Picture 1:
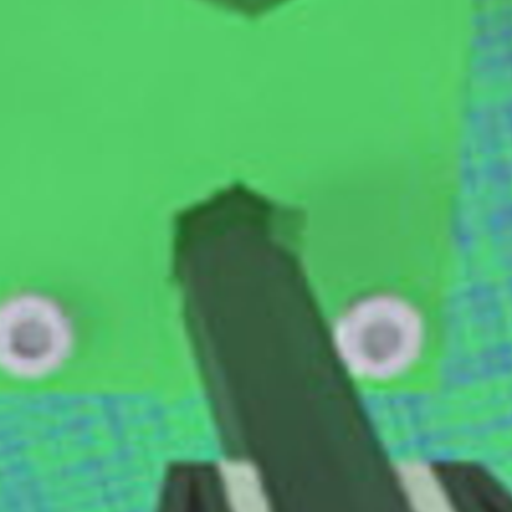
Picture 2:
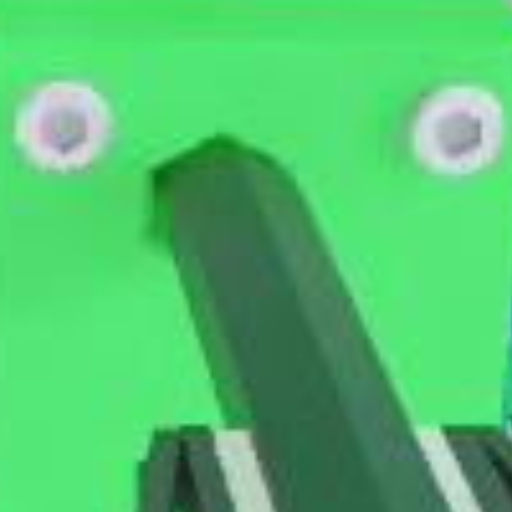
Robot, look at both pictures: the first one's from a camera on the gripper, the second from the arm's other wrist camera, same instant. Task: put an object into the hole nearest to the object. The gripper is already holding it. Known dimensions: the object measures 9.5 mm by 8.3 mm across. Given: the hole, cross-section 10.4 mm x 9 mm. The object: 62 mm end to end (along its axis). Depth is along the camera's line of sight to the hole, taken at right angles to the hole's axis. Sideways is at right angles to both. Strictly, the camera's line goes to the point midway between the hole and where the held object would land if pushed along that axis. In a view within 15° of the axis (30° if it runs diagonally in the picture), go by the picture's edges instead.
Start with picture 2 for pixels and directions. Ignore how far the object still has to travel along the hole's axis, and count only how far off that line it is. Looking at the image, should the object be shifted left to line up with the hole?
Yes
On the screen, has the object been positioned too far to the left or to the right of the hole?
It has been positioned too far to the right.
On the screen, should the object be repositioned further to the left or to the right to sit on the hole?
It should be repositioned further to the left.
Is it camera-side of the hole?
Yes.
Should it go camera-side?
No.
